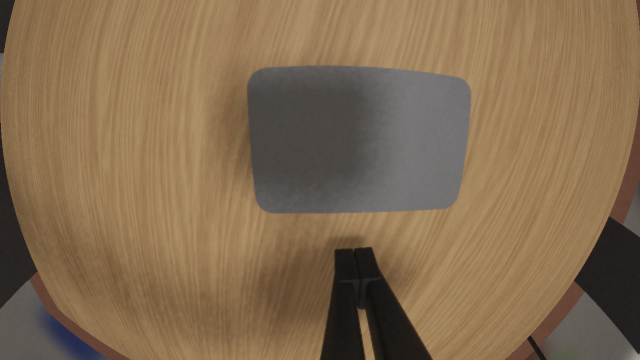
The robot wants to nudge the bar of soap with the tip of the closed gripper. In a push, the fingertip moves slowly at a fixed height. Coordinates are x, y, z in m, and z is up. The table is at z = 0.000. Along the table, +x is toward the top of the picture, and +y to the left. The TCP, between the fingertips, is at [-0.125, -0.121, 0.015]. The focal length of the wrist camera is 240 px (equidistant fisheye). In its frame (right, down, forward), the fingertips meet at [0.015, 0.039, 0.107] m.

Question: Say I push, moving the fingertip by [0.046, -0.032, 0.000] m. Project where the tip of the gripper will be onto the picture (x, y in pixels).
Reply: [434, 169]

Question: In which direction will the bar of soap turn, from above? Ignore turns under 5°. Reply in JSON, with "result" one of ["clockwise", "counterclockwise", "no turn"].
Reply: {"result": "counterclockwise"}

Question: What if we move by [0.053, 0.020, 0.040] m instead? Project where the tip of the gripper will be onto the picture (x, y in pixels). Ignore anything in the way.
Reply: [300, 194]
